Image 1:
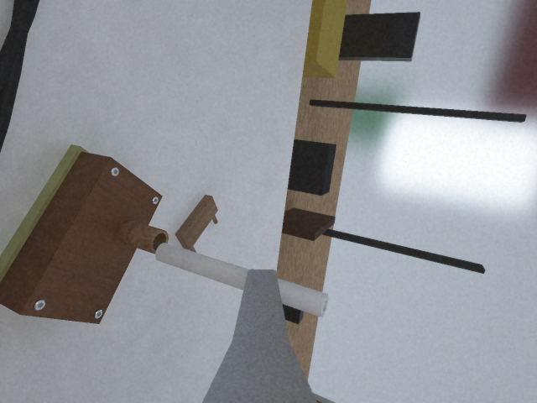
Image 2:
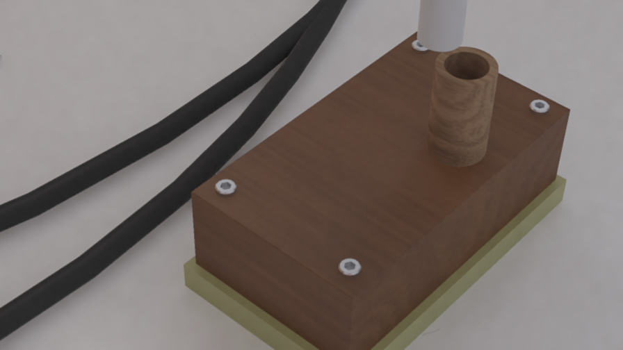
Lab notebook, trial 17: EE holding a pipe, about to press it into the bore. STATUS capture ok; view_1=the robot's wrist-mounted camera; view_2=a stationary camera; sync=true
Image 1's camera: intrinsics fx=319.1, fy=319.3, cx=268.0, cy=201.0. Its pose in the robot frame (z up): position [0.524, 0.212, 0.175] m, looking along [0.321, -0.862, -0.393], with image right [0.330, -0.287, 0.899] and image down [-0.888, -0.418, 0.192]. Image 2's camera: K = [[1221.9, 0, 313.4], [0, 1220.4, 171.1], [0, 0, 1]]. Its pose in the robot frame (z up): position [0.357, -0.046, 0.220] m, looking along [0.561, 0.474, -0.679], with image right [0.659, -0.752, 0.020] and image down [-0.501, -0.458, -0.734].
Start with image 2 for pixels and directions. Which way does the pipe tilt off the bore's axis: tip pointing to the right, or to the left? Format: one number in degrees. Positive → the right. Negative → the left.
0

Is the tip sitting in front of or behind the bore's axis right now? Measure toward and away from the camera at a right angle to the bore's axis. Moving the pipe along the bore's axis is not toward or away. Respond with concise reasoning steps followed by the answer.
Image 2: tip at (439, 37), bore at (466, 65)
Image 1: tip at (162, 251), bore at (159, 242)
Let g be the gap along the axis, d the offset away from image 2's camera, and s the offset to the right in image 2
s ≈ -6.5 mm
In image 2 it looks 5.2 mm out along the axis: 0.8 g + 0.61 d + 0.01 s = 5.2
In image 1 it looks 4.5 mm across the axis (down is positive): -0.9 d - 0.43 s = 4.5
Solving: g = 8.0 mm, d = -1.9 mm
=> In front

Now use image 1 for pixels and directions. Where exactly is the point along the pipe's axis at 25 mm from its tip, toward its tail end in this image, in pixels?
(200, 264)

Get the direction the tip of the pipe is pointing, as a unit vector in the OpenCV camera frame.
[-0.90, -0.19, 0.39]

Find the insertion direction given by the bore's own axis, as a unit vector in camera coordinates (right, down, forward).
[-0.90, -0.19, 0.39]

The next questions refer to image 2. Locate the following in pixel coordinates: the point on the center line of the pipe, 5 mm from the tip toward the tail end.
(442, 18)

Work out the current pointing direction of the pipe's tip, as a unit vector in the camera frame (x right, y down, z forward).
[-0.02, 0.73, 0.68]

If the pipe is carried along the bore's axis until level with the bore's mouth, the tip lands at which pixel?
(436, 67)

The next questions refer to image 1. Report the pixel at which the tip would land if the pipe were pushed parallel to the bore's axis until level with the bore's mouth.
(150, 248)
